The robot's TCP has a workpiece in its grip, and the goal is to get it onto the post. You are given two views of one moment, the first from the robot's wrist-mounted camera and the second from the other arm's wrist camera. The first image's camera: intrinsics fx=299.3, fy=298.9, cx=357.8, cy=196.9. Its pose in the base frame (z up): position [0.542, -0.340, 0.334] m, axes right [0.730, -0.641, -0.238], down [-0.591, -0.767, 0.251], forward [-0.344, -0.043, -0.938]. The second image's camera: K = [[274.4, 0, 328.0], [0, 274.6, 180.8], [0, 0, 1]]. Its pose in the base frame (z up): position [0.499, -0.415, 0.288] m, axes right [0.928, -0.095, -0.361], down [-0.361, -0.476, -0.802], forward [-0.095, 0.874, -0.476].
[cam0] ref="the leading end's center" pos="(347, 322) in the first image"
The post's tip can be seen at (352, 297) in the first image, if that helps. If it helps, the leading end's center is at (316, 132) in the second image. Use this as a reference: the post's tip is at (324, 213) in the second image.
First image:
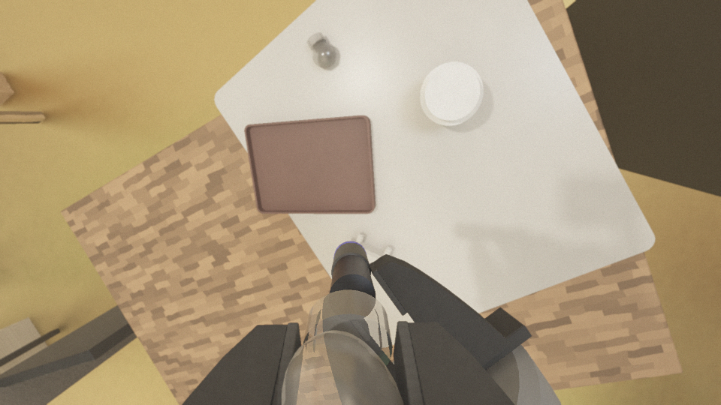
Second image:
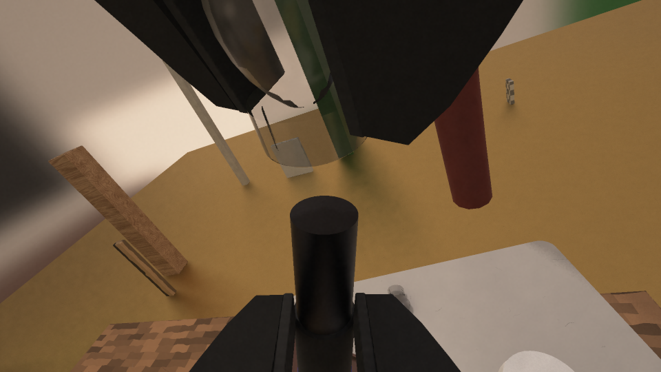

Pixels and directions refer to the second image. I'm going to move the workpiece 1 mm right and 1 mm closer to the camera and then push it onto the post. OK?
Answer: No. Tilt the workpiece's tail end 11 deg right and 15 deg farther from the camera, pivoting on its leading end. Then make that move, and guide it straight on.
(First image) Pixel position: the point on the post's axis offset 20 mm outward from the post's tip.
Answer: (354, 325)
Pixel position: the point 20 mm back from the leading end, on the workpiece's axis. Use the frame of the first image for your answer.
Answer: (347, 400)
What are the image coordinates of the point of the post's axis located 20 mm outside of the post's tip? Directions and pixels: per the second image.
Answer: (324, 120)
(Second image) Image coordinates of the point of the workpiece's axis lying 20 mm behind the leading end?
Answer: (285, 10)
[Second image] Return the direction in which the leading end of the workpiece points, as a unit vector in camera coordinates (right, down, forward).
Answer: [0.18, 0.72, 0.67]
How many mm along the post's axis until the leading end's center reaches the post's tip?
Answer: 18 mm
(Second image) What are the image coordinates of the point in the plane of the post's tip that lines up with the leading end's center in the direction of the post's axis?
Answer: (317, 211)
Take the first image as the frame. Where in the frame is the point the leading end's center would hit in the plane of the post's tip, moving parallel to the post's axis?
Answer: (347, 298)
